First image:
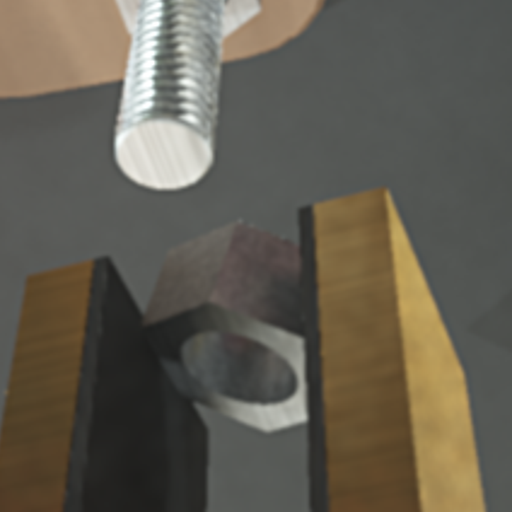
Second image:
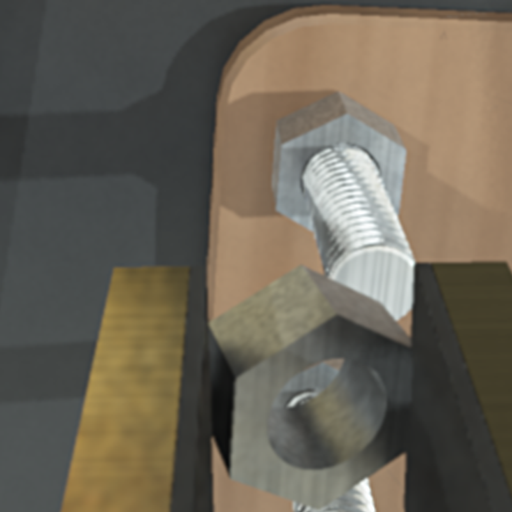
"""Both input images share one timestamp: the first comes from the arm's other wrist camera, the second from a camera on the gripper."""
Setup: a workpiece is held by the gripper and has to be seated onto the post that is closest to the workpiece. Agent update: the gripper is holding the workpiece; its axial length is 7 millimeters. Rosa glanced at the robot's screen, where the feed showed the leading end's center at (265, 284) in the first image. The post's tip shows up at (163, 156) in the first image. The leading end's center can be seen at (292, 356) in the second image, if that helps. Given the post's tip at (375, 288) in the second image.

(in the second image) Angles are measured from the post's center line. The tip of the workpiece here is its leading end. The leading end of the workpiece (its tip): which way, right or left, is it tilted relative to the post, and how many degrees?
Left, 14°

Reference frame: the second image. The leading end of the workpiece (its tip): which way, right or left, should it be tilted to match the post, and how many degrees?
Right, 14°
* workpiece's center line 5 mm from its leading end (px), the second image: (317, 398)
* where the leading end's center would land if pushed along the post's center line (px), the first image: (270, 156)
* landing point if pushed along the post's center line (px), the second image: (277, 265)

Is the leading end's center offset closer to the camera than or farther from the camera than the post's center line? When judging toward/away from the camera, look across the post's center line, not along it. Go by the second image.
closer

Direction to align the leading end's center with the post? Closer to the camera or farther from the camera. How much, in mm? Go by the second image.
farther, 4.3 mm
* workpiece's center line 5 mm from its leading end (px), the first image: (246, 345)
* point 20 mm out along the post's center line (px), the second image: (428, 454)

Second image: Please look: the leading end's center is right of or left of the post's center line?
left
